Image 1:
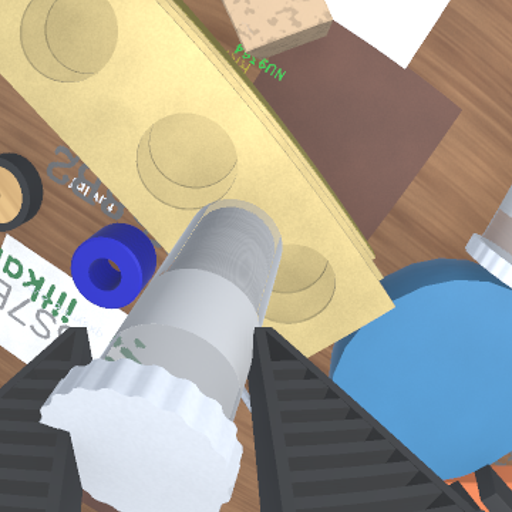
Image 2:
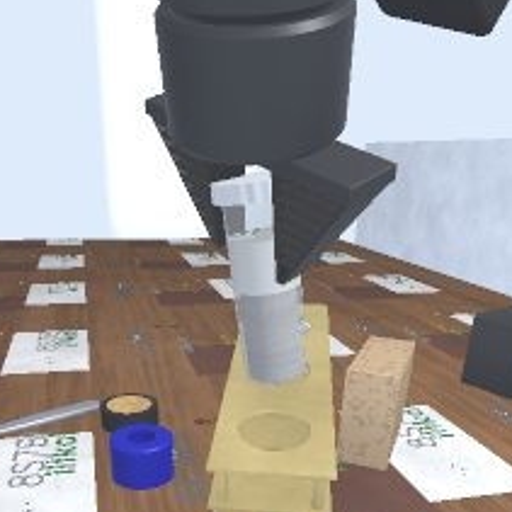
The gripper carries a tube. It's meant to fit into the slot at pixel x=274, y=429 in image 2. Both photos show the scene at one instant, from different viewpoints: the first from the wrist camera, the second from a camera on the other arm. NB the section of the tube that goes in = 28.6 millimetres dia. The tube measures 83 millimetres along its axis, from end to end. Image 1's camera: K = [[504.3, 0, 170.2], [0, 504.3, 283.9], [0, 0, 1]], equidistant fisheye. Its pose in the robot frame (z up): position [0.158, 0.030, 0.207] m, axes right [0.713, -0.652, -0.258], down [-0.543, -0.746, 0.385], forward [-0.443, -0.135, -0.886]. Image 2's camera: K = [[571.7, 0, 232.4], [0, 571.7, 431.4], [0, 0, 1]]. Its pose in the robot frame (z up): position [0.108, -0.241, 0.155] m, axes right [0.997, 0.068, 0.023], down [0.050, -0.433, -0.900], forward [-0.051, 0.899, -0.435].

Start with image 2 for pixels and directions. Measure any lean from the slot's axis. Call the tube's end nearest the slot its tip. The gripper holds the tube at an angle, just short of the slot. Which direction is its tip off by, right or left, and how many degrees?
Right, 8 degrees
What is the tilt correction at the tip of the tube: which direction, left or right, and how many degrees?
Left, 8°
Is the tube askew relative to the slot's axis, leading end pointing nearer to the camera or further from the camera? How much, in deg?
nearer, 5°
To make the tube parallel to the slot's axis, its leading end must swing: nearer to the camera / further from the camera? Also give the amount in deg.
further, 5°
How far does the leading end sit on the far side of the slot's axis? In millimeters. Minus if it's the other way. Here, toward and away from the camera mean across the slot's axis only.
28.0
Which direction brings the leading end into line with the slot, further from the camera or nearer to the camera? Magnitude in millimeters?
nearer, 28.0 mm
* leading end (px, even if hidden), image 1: [235, 242]
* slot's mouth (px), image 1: [290, 285]
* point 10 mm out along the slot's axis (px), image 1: [291, 301]
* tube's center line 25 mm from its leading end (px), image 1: [214, 286]
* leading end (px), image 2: [276, 373]
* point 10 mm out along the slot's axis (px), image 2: [275, 410]
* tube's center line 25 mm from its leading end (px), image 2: [270, 321]
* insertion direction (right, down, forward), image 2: [0.00, 0.82, 0.58]
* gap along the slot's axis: 11.6 mm
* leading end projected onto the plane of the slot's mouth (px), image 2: [275, 395]
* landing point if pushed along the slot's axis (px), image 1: [236, 226]
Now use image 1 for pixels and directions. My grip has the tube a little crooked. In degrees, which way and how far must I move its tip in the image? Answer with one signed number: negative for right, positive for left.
10°
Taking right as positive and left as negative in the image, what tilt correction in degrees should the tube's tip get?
-10°
